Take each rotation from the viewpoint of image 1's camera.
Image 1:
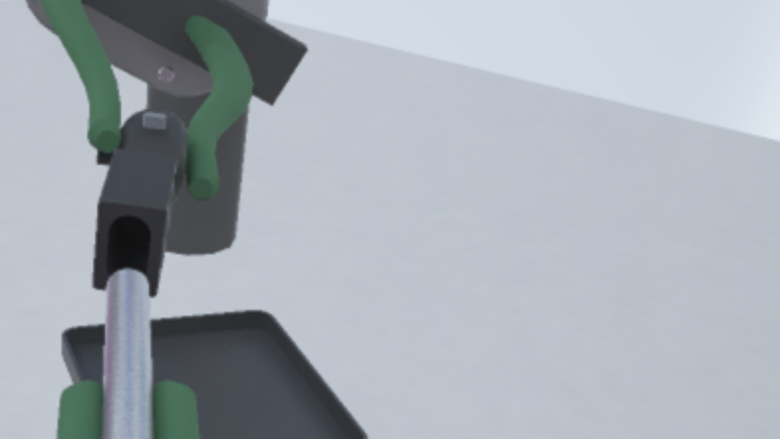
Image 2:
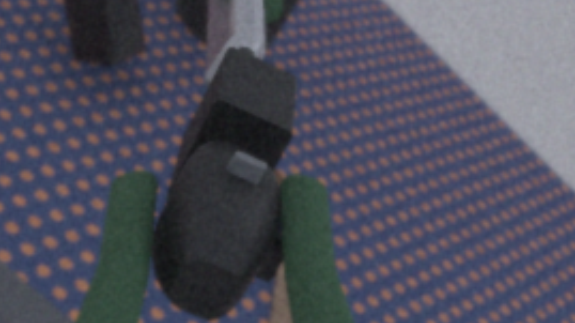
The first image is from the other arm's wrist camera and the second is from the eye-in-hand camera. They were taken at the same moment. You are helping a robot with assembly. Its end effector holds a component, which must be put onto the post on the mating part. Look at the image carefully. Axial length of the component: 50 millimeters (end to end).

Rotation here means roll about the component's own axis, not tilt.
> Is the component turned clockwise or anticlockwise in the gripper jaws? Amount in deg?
anticlockwise, 23°
